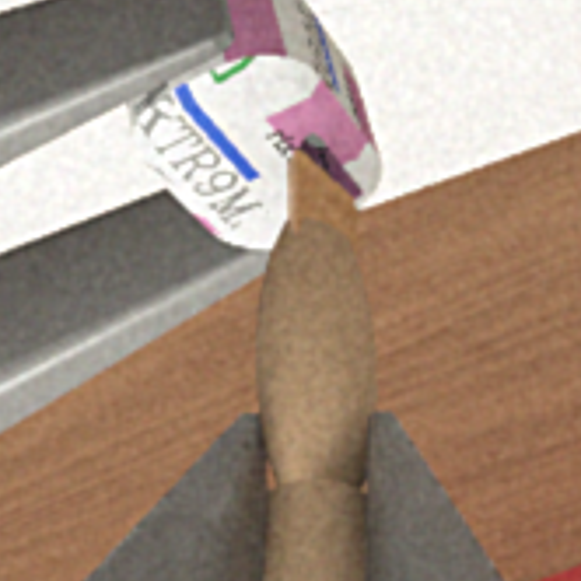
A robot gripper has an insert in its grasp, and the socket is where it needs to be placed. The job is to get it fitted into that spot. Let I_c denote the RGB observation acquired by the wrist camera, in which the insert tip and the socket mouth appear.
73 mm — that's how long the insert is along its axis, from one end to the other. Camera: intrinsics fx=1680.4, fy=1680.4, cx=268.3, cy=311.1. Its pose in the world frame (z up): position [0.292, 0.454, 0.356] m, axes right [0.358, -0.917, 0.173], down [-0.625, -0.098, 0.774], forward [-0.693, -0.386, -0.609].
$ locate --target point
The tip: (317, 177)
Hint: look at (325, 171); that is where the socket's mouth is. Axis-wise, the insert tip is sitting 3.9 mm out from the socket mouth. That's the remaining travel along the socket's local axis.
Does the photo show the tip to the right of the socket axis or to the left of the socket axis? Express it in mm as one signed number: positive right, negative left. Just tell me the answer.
-1.0
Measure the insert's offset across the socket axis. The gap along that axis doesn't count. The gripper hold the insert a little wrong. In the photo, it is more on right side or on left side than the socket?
Left side
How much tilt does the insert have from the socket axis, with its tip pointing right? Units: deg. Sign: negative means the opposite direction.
12
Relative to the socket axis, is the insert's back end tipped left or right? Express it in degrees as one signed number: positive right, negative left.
-12
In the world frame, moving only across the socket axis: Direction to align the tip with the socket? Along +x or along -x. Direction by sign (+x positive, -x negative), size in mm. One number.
-3.1
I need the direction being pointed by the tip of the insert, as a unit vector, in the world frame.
[0.23, -0.11, -0.97]
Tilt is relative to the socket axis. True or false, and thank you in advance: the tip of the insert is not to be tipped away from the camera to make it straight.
False
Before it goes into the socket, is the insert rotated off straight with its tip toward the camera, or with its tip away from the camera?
It's rotated with its tip toward the camera.
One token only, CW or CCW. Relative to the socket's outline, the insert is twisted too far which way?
CCW
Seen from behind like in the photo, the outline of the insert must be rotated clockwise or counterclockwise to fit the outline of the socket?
clockwise
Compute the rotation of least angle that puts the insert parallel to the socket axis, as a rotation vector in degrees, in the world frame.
[8, 10, 1]
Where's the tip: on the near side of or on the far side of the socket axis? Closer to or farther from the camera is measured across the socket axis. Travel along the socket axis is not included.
Near side
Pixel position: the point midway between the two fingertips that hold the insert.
(318, 471)
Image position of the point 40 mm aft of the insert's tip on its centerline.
(317, 511)
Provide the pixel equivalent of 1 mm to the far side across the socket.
5.4
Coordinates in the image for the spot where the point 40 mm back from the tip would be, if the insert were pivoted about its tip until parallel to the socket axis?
(399, 487)
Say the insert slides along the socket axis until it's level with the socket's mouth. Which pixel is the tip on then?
(310, 150)
